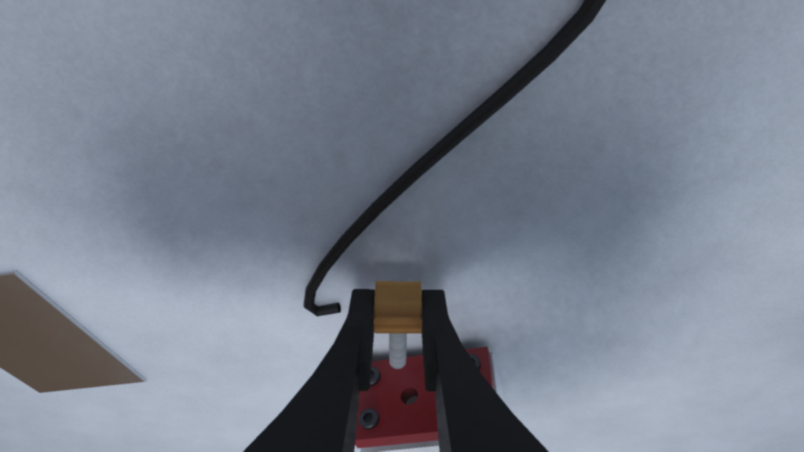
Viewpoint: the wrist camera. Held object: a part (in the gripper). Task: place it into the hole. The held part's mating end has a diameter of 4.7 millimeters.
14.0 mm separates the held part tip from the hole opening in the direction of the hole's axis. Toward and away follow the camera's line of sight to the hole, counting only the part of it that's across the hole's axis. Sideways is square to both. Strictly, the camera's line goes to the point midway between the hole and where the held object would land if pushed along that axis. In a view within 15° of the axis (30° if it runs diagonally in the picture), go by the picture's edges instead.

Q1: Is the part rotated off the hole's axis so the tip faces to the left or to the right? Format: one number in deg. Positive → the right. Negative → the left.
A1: -14

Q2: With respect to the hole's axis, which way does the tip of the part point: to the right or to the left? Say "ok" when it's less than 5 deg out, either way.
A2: left

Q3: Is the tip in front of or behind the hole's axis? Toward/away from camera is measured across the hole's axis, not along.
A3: behind

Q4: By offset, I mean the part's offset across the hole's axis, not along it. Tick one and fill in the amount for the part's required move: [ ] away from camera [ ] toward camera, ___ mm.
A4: Toward camera, 3 mm

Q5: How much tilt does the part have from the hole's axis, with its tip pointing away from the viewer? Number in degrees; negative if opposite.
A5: 7

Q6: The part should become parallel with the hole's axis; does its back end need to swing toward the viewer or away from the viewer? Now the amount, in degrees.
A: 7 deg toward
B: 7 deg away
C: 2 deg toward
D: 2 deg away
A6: B

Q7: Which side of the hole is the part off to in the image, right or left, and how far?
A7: Right, 2 mm

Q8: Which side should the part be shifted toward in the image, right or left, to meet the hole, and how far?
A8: Left, 2 mm
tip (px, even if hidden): (397, 362)
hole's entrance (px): (409, 395)
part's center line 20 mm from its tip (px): (397, 324)
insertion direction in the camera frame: [0.26, 0.65, 0.72]
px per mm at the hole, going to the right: 3.4
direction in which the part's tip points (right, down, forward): [-0.01, 0.67, 0.74]
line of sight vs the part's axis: 28 deg
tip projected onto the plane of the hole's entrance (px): (410, 384)
